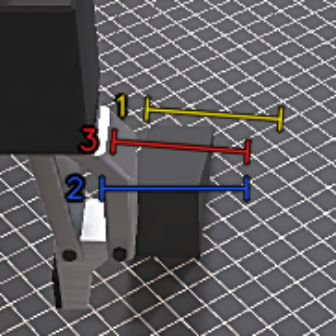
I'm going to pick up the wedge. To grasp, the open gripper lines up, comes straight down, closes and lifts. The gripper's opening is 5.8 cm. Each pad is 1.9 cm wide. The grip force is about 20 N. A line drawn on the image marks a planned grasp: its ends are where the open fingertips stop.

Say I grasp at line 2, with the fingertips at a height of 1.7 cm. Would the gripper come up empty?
No.
